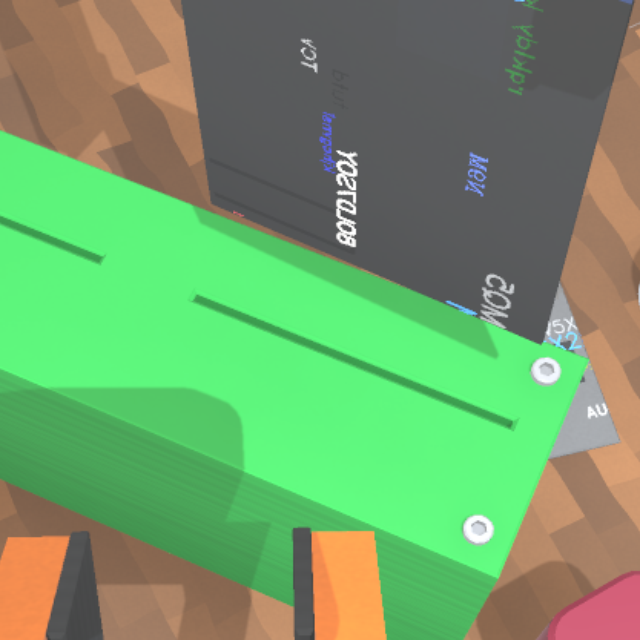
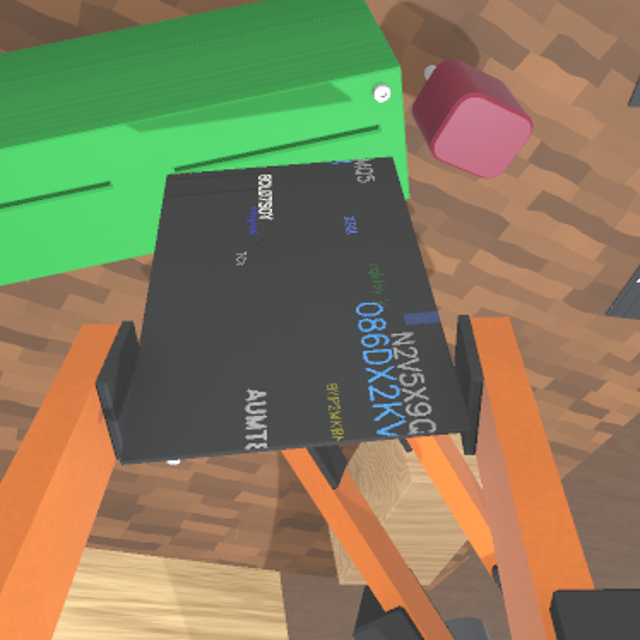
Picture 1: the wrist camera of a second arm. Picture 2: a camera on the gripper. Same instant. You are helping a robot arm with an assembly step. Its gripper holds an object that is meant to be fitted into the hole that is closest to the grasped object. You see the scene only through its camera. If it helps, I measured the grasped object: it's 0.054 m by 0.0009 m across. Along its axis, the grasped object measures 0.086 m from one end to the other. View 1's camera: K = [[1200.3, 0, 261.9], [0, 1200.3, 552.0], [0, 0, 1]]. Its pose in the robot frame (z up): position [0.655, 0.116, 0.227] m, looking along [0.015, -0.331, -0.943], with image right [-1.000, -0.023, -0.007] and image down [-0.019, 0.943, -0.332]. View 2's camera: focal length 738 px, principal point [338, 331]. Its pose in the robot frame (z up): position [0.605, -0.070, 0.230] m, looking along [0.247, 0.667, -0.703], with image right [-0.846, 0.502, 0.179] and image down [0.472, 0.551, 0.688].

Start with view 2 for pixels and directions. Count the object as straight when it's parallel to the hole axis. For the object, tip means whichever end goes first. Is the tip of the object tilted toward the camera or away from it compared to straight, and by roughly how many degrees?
Away from the camera, 3°

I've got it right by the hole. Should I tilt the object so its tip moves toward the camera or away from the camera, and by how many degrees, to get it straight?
Tip toward the camera, 3°

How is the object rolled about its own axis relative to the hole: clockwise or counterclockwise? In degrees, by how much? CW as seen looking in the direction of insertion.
Clockwise, 5°

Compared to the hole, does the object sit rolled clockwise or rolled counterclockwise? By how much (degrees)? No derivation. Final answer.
Clockwise, 5°

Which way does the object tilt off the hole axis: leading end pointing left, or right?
Right

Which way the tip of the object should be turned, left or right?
It should be turned to the left.

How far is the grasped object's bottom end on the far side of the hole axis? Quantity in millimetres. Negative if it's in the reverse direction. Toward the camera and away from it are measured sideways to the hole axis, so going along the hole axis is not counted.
-5

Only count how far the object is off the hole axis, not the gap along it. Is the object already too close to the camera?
Yes

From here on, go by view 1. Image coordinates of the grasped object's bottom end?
[371, 270]

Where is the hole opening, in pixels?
[350, 357]

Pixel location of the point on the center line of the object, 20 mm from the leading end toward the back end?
[374, 174]

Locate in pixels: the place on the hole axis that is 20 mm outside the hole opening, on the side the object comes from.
[359, 289]

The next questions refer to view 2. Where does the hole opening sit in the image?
[277, 149]

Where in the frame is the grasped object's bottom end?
[280, 166]

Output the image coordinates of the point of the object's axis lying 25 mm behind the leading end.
[284, 224]

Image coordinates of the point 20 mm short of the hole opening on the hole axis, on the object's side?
[287, 192]

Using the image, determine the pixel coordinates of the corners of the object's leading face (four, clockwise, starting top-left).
[172, 173], [386, 156], [386, 159], [173, 176]

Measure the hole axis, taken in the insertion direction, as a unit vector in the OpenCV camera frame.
[-0.18, -0.69, 0.70]

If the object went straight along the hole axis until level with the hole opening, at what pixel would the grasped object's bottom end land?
[272, 131]

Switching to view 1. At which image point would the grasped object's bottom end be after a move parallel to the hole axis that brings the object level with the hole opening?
[362, 329]

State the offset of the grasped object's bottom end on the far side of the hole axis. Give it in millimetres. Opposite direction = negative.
5

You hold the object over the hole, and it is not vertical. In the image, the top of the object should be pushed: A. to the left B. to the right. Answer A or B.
B

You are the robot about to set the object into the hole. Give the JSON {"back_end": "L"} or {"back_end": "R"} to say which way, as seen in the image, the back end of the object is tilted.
{"back_end": "L"}
